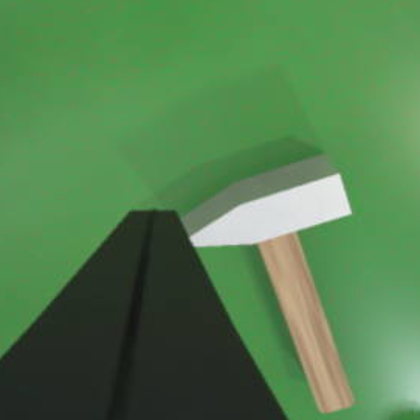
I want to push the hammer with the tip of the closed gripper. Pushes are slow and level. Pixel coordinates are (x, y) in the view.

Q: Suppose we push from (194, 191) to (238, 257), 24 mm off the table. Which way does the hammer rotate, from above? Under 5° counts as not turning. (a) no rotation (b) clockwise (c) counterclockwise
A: c
